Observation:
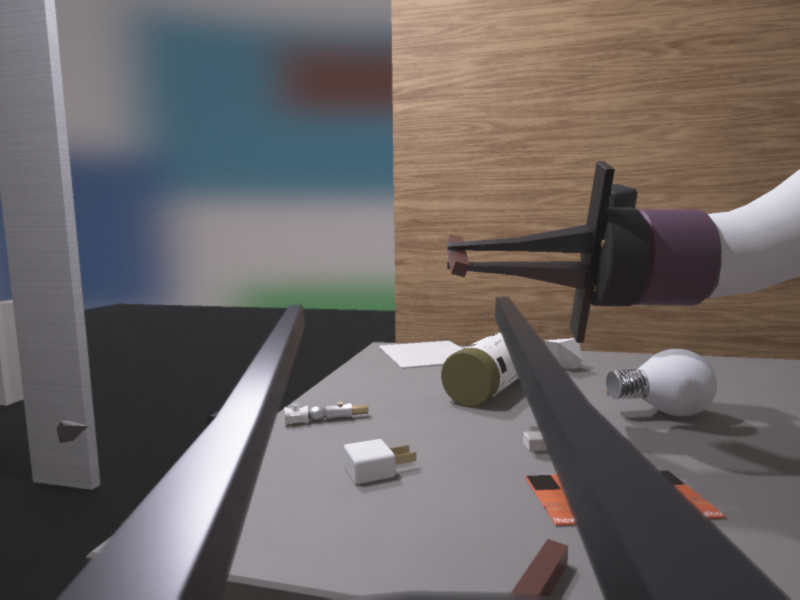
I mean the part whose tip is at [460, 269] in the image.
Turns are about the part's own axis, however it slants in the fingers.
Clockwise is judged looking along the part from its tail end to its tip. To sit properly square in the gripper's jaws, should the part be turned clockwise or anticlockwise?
Clockwise
